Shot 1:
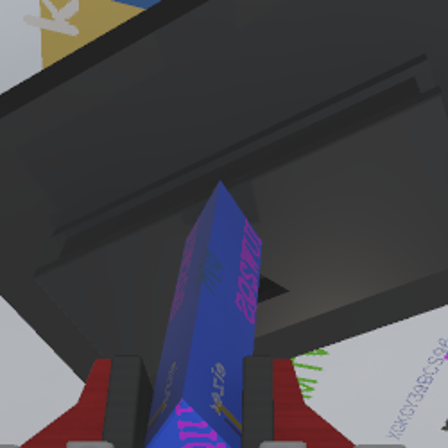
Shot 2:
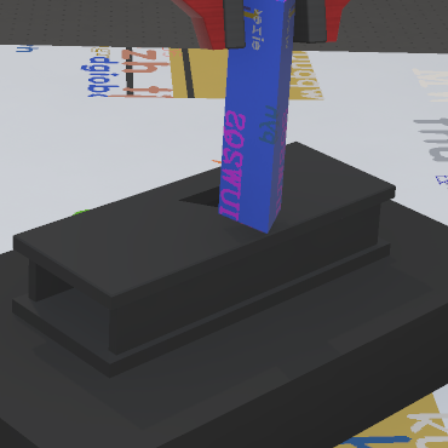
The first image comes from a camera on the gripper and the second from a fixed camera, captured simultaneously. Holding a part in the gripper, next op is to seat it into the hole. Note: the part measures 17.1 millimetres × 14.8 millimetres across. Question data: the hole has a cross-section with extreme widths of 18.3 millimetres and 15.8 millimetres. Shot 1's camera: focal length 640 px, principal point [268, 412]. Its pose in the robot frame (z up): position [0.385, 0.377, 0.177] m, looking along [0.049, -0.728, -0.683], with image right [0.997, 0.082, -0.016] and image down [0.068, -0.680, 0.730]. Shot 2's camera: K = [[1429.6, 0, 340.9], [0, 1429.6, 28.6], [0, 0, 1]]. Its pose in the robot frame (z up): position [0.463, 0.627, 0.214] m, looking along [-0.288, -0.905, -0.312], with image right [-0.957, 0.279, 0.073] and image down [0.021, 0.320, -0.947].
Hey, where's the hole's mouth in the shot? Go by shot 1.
[246, 288]
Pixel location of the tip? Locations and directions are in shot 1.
[223, 220]
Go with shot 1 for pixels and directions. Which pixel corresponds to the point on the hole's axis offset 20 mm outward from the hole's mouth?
[243, 341]
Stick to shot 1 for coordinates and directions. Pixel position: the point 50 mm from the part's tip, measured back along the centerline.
[196, 390]
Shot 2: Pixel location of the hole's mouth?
[216, 198]
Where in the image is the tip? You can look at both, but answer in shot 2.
[255, 220]
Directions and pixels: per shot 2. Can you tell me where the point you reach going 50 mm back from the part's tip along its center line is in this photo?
[268, 33]
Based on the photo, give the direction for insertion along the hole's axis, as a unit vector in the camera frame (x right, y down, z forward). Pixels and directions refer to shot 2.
[-0.07, 0.95, 0.31]
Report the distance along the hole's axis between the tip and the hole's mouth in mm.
2.4 mm
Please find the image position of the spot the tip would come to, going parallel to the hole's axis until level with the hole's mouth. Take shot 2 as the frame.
[255, 228]
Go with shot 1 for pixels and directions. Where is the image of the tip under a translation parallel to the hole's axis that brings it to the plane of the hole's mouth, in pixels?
[223, 214]
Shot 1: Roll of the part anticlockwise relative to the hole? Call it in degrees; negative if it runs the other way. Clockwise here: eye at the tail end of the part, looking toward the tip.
-26
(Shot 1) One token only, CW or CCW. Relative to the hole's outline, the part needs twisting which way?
CCW
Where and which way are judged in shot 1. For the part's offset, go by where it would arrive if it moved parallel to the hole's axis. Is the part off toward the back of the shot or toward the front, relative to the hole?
Toward the front
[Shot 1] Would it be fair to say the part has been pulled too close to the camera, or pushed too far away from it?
pulled
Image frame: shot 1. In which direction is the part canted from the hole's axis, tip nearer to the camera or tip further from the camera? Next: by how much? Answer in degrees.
nearer, 3°
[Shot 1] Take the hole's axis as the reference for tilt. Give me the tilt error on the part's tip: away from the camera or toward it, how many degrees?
Toward the camera, 3°
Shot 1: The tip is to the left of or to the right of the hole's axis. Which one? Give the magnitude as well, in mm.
left, 6.9 mm
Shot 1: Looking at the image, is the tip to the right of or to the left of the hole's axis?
left
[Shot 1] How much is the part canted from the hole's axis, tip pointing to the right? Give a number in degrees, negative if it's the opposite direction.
1
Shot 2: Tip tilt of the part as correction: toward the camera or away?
As correction, the tip should be tilted 3° away from the camera.
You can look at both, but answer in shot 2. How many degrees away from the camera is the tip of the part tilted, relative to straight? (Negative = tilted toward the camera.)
-3°
